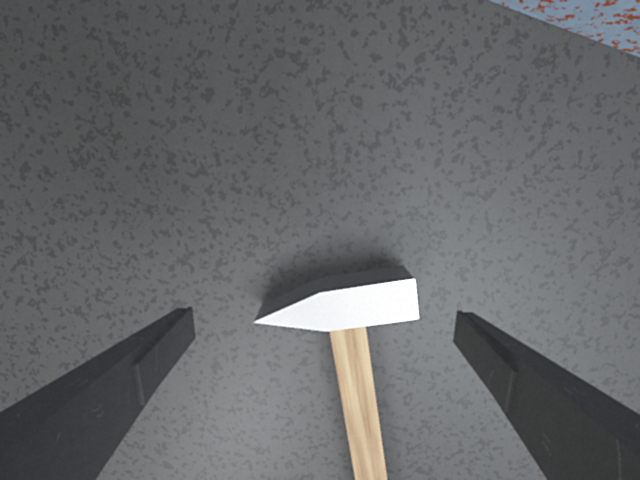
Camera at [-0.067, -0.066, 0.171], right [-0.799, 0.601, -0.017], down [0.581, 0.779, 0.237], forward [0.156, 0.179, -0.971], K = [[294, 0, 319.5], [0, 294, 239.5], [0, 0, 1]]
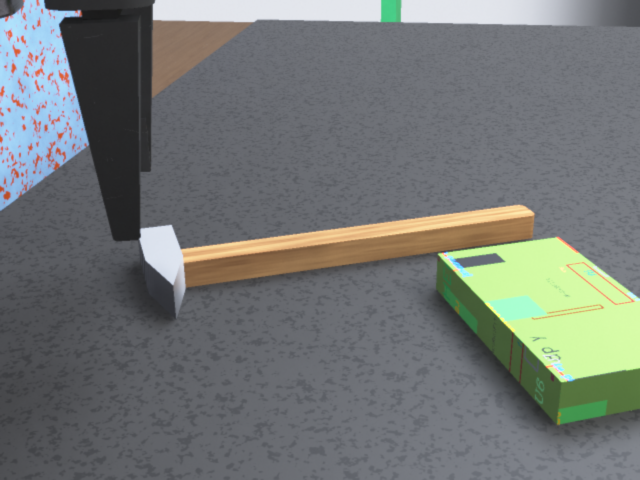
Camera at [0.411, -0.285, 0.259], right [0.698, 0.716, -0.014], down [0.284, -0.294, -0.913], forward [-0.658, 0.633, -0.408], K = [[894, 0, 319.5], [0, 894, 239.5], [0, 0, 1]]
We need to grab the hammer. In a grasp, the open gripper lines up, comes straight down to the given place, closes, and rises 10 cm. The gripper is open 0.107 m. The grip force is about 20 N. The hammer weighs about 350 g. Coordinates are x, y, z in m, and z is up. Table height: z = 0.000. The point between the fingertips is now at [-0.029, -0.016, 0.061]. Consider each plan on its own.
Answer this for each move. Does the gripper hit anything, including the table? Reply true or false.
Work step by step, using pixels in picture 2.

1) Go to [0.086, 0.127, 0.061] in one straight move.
Path of the gripper's tip: [134, 202] to [433, 187]
Height above the table: 0.061 m to 0.061 m
Nothing is in the way.
Answer: false

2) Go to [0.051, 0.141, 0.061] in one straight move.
Path of the gripper's tip: [134, 202] to [405, 169]
Height above the table: 0.061 m to 0.061 m
Nothing is in the way.
Answer: false

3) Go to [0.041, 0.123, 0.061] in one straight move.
Path of the gripper's tip: [134, 202] to [375, 172]
Height above the table: 0.061 m to 0.061 m
Nothing is in the way.
Answer: false
